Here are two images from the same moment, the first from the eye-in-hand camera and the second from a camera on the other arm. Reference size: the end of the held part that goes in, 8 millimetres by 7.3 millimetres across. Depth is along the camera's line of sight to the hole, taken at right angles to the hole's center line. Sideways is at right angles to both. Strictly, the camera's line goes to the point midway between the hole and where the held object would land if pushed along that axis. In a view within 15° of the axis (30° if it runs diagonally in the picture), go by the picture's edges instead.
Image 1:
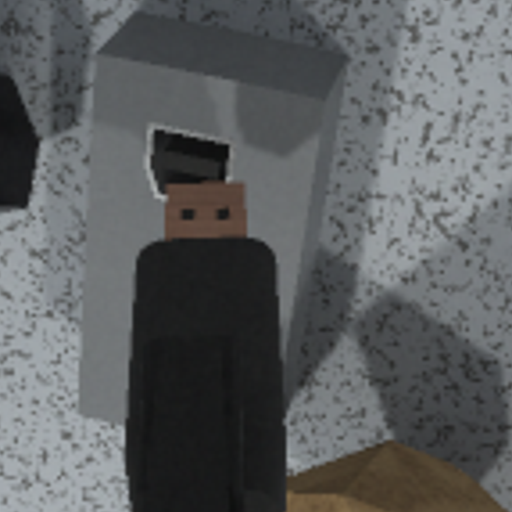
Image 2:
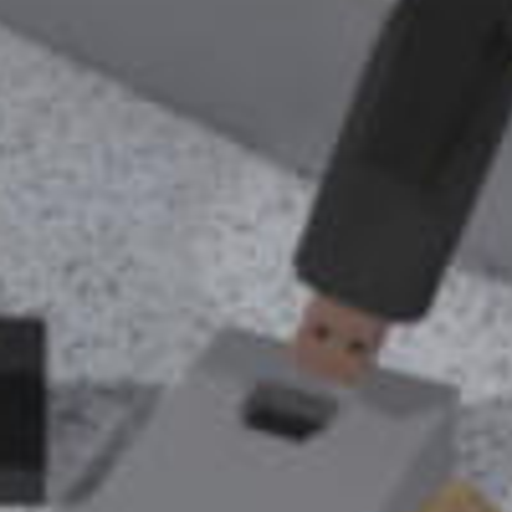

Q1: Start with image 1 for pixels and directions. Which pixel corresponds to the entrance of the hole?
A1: (188, 168)
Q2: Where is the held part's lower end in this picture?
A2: (207, 210)
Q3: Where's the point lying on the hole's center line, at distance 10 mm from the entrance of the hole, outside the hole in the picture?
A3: (160, 210)
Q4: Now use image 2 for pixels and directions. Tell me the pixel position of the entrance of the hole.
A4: (286, 412)
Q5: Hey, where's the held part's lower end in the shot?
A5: (333, 355)
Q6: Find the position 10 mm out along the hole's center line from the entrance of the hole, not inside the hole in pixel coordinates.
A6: (290, 326)
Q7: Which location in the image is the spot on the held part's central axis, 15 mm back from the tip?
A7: (376, 246)
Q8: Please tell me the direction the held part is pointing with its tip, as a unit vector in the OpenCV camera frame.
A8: [-0.20, 0.75, 0.63]
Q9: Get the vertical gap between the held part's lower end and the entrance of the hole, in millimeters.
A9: 8.0 mm
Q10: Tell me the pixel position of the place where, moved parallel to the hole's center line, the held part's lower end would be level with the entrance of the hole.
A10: (329, 424)
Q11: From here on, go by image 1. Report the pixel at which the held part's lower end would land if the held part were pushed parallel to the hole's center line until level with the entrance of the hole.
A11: (227, 176)
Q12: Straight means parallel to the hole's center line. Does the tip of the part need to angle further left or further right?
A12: Further right
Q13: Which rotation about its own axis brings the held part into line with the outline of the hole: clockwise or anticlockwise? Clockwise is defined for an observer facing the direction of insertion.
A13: Clockwise
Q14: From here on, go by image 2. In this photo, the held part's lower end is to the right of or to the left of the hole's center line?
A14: Right
